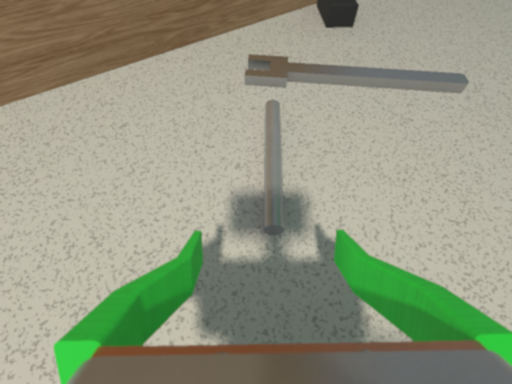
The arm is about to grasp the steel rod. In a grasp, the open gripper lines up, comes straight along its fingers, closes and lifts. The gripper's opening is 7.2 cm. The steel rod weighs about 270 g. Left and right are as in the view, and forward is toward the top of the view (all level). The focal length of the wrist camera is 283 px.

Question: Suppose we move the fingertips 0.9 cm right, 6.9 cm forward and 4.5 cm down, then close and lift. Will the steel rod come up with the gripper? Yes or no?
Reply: No

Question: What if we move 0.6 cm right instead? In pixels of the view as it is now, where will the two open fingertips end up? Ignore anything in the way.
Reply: [214, 247] and [346, 246]

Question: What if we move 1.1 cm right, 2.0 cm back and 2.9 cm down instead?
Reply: [225, 301] and [347, 299]

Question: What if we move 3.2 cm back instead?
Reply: [195, 309] and [345, 307]

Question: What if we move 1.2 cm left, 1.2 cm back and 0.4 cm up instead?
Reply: [173, 266] and [316, 264]
